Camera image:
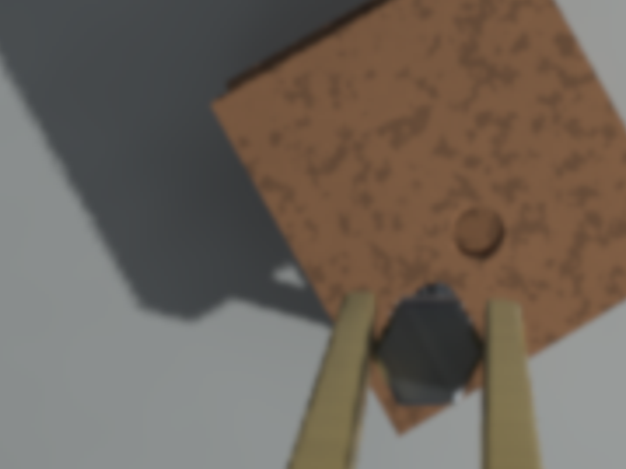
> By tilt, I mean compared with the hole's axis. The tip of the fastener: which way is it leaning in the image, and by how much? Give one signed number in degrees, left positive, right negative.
-2°

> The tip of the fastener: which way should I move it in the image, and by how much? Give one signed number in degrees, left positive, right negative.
2°

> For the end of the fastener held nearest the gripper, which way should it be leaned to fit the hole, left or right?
right

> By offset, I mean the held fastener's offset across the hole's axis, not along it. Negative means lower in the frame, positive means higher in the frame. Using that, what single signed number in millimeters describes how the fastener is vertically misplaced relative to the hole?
+6.2 mm

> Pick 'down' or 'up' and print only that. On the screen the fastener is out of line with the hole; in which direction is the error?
up

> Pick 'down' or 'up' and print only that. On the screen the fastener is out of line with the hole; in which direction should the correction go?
down

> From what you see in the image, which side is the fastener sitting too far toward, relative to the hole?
The left

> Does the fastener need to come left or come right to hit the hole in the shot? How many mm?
Right, 7.8 mm

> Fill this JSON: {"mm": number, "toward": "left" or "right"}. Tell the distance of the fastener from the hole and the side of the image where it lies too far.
{"mm": 7.8, "toward": "left"}

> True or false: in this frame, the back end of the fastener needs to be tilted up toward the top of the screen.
False

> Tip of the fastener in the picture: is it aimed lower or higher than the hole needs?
lower

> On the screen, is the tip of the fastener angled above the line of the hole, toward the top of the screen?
No
